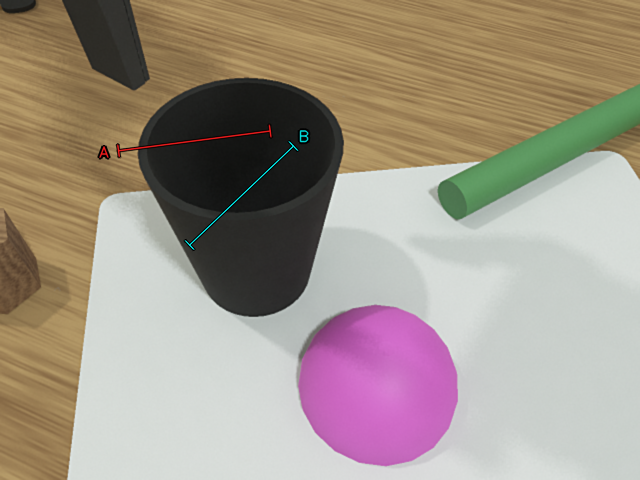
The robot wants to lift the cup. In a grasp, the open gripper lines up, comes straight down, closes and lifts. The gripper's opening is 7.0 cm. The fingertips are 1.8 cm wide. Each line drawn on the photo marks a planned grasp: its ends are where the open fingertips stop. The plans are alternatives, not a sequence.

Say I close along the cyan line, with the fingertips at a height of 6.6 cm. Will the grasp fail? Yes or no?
Yes

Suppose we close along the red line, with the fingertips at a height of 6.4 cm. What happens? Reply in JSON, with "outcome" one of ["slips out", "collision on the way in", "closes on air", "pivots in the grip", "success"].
{"outcome": "collision on the way in"}
